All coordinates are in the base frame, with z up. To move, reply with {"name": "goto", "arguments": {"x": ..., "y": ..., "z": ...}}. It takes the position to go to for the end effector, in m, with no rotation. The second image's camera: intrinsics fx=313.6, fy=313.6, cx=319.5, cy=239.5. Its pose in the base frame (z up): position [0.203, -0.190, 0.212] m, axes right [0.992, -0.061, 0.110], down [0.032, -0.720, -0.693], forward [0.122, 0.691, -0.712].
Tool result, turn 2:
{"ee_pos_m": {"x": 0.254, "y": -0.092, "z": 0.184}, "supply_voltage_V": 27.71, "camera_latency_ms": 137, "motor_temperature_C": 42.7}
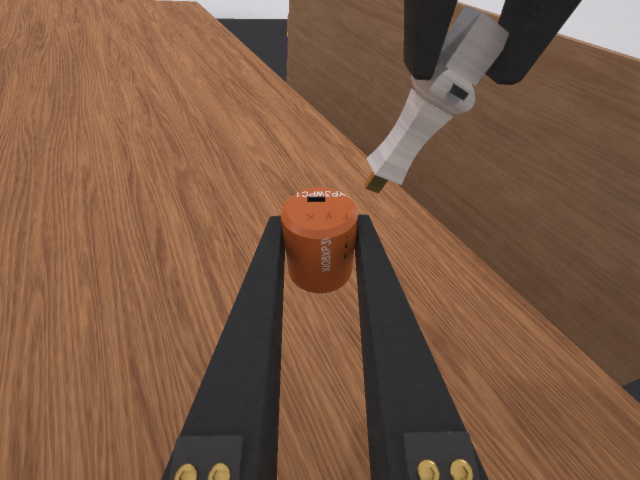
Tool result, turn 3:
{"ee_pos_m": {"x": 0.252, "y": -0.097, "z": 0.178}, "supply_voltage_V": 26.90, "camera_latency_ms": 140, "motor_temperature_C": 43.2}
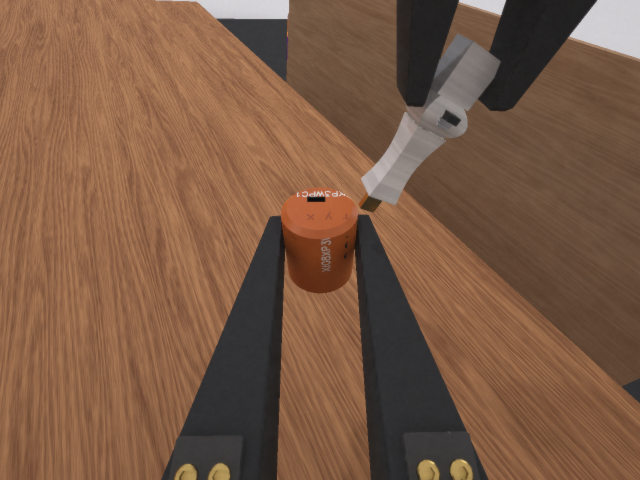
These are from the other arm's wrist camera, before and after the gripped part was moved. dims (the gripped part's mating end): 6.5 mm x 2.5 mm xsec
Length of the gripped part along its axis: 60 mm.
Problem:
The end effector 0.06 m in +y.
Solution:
{"name": "goto", "arguments": {"x": 0.252, "y": -0.037, "z": 0.178}}
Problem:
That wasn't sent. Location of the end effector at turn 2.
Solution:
{"x": 0.254, "y": -0.092, "z": 0.184}
